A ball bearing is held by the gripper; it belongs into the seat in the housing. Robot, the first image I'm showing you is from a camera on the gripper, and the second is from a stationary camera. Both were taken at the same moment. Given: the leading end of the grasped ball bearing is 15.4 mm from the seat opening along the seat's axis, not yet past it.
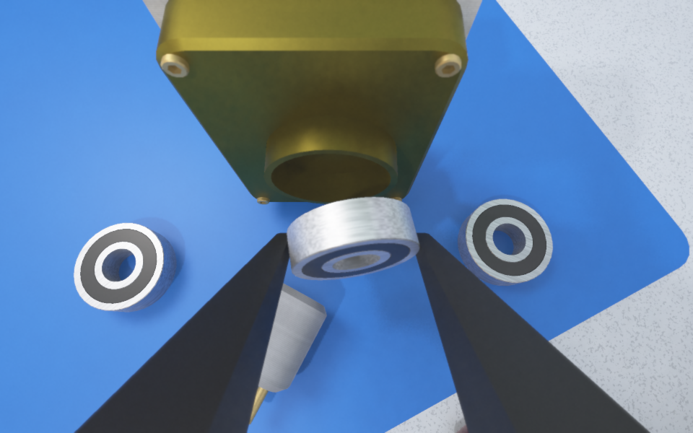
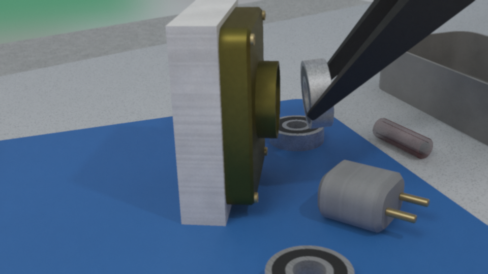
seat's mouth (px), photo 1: [331, 181]
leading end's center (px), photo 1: [349, 225]
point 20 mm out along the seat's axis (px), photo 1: [330, 241]
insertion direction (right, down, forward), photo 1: [0.00, -0.95, 0.31]
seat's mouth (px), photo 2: [278, 99]
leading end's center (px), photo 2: [306, 94]
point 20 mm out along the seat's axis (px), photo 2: [314, 100]
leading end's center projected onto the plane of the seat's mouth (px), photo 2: [278, 94]
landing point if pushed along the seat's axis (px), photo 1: [349, 180]
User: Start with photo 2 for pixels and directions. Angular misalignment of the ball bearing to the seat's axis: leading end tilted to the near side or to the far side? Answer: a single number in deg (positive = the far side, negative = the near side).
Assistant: -8.2
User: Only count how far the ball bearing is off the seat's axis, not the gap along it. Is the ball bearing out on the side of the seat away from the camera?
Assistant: Yes
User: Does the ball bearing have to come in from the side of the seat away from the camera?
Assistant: Yes
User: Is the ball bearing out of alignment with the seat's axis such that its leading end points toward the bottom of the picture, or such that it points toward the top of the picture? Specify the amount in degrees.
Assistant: 7.7 degrees down
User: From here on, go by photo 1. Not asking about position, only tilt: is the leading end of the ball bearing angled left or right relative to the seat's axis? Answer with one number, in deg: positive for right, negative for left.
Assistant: -10.1
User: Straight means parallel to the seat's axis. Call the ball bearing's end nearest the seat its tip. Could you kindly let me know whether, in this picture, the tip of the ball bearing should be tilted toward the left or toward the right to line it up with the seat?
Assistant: The tip should be tilted toward the right.
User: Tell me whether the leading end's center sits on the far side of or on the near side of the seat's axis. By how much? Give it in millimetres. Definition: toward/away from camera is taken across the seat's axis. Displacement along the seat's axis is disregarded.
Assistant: 1 mm to the near side
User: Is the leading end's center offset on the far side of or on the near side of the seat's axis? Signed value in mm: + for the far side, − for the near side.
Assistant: -1
